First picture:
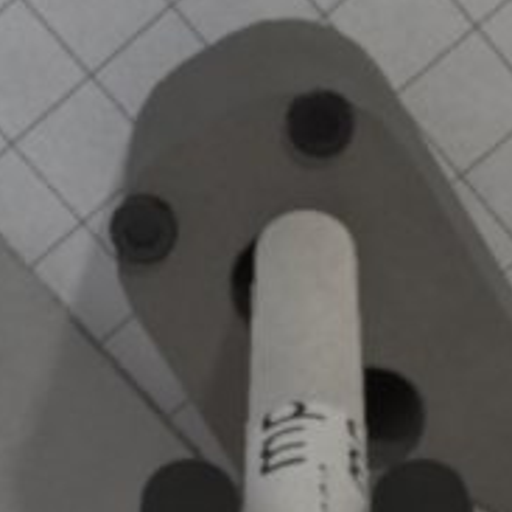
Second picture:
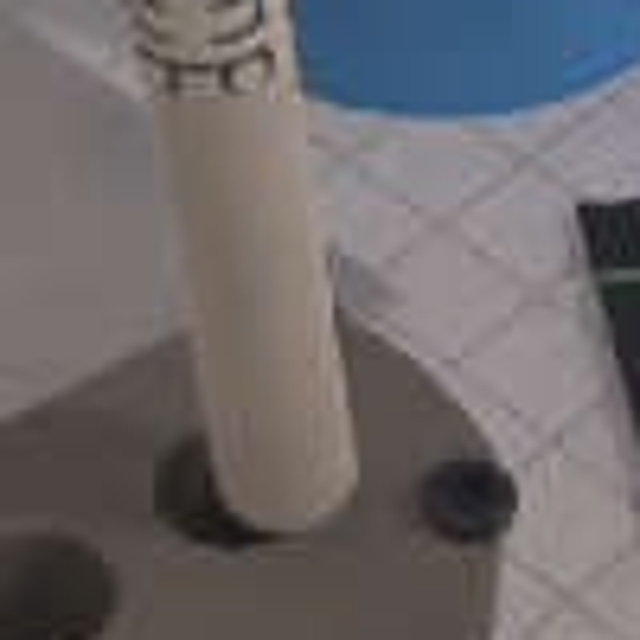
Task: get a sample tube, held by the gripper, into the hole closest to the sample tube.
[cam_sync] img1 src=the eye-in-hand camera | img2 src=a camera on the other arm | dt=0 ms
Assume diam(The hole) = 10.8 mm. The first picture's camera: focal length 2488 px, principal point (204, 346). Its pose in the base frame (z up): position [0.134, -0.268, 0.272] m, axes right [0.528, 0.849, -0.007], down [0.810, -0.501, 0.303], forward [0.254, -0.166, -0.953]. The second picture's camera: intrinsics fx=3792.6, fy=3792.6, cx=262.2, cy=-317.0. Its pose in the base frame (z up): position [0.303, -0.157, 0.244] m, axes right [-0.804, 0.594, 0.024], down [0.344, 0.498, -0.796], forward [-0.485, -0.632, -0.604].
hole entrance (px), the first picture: (285, 286)
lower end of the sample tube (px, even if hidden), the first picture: (305, 253)
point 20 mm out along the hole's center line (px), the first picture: (291, 349)
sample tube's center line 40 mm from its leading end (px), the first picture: (306, 450)
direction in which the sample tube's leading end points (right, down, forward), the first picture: [0.03, -0.43, 0.90]
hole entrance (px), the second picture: (230, 484)
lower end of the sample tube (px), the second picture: (288, 483)
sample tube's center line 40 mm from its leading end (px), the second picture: (216, 55)
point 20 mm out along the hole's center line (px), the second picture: (236, 284)
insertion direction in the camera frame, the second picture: [-0.02, 0.80, 0.60]
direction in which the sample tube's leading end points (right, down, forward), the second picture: [0.12, 0.80, 0.59]
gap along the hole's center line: 1.9 mm
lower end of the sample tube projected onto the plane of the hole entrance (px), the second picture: (287, 502)
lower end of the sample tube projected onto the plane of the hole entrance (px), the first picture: (304, 247)
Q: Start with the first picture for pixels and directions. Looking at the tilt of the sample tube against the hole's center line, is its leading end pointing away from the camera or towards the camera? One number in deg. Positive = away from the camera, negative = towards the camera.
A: -8
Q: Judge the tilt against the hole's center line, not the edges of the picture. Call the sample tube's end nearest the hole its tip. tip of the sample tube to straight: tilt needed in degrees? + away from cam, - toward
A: +8°
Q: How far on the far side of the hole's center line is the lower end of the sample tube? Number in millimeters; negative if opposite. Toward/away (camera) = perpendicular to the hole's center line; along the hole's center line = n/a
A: -3.6
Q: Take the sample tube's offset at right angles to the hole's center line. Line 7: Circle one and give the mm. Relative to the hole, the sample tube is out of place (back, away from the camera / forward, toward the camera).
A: Forward, toward the camera, 3.6 mm
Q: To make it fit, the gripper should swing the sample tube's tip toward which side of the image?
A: Left
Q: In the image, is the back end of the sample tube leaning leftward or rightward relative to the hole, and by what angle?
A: Leftward, 2°
